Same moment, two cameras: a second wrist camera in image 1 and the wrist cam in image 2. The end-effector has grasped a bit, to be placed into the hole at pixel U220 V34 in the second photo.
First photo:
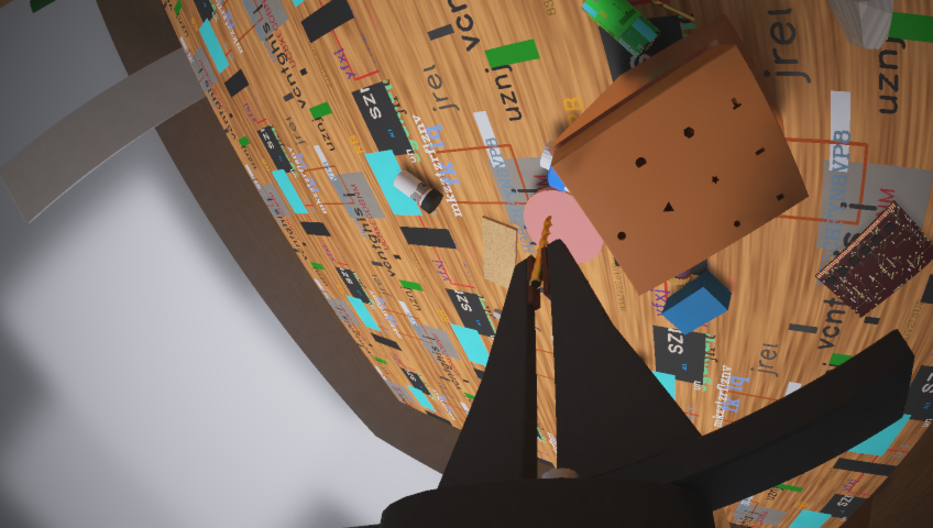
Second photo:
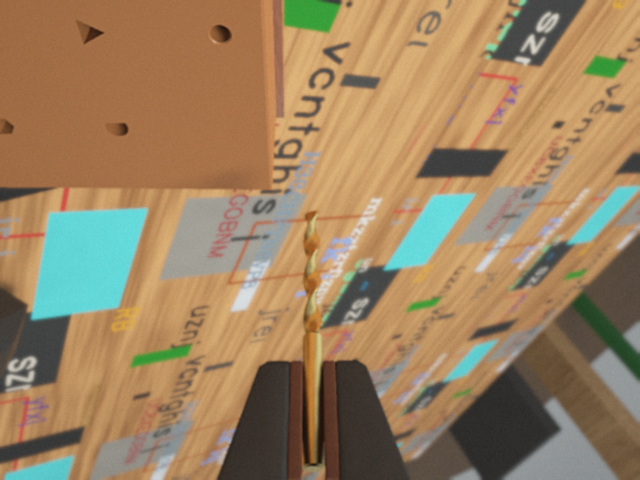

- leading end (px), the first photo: [549, 219]
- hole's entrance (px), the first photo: [621, 235]
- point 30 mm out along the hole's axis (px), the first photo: [627, 267]
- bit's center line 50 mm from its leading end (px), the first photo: [536, 281]
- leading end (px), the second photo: [311, 213]
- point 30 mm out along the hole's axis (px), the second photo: [203, 146]
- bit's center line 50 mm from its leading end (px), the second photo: [313, 457]
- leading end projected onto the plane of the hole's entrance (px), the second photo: [311, 149]
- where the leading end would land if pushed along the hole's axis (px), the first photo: [552, 203]
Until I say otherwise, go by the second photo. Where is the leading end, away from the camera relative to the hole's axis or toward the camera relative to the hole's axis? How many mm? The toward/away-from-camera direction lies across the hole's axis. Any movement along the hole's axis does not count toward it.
away, 28 mm
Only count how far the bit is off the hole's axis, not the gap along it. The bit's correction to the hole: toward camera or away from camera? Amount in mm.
Toward camera, 28 mm.
